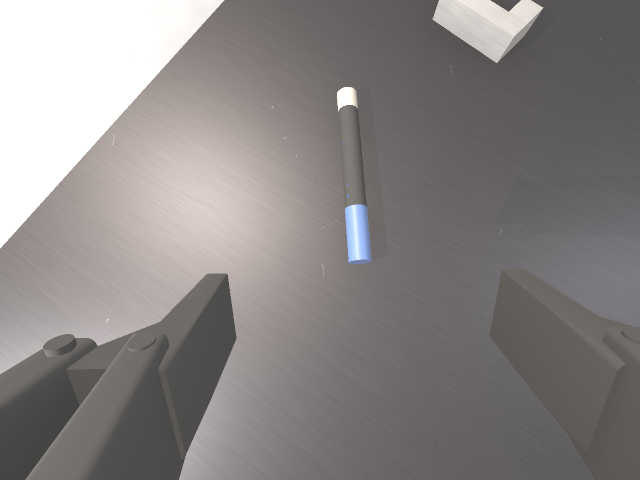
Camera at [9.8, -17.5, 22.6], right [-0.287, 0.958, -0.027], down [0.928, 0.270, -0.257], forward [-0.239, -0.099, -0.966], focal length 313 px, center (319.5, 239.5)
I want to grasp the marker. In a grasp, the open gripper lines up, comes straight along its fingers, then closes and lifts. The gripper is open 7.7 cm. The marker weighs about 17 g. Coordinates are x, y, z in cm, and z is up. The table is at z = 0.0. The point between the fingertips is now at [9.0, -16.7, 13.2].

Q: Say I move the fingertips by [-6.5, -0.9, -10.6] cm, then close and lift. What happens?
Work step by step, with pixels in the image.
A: Open fingertips: [300, 217] and [415, 215]
Their height above the table: 2.6 cm
Way in: clear.
Between the pads: nothing. They close 0.4 cm short of it.
Answer: The fingers miss it, and close on air.

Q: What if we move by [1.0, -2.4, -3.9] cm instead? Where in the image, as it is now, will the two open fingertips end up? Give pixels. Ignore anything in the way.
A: [199, 318] and [384, 316]

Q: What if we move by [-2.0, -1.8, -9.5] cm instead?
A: [263, 275] and [389, 273]

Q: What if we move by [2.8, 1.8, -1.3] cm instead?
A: [268, 414] and [519, 413]

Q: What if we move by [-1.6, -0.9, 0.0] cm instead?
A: [225, 249] and [475, 244]
